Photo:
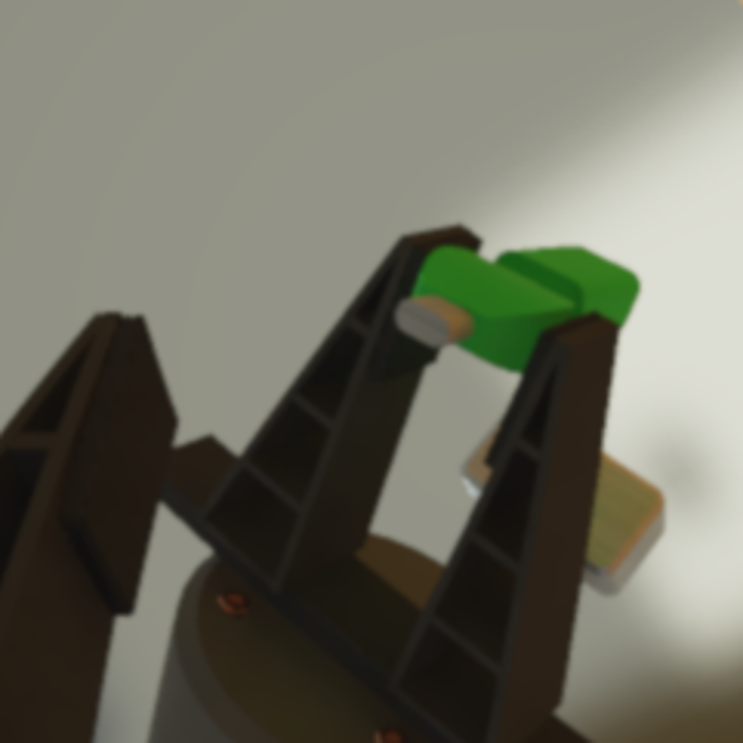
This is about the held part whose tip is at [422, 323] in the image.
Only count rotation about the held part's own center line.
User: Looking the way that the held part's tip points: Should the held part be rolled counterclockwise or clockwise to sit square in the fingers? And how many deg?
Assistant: 4° counterclockwise

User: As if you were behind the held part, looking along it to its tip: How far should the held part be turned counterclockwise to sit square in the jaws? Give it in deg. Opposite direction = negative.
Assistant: 4
